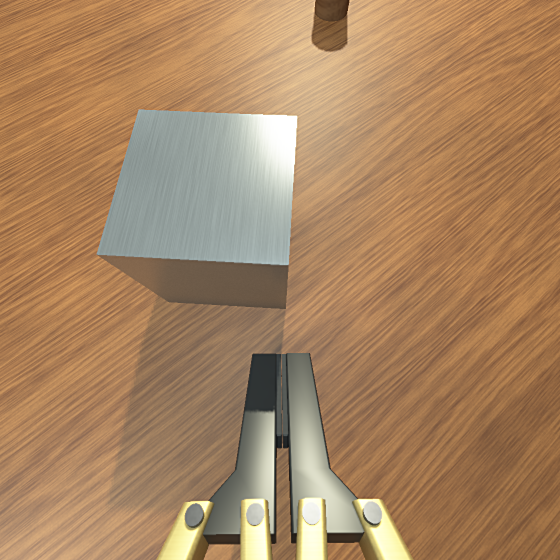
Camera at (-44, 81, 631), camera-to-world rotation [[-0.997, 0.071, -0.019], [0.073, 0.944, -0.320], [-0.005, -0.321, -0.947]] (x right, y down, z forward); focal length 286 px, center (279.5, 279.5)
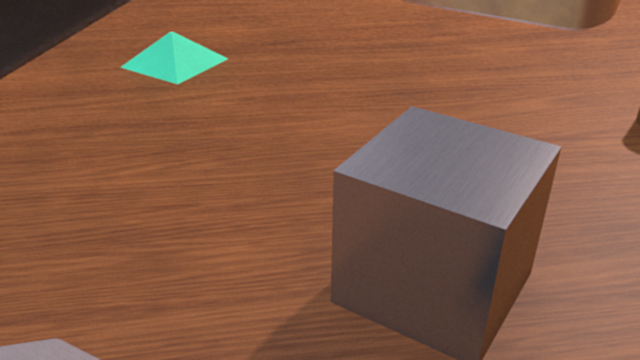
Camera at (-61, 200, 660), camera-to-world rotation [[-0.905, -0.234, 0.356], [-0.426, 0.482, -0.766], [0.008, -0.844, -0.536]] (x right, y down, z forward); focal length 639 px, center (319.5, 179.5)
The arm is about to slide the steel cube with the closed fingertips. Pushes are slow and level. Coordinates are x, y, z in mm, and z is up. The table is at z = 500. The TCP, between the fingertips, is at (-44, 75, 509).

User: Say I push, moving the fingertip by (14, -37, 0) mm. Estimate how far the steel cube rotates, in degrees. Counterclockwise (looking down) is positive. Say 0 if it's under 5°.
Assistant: 0

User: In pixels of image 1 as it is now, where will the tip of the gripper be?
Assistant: (244, 278)

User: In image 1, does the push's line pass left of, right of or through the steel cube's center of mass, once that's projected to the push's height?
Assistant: Through it
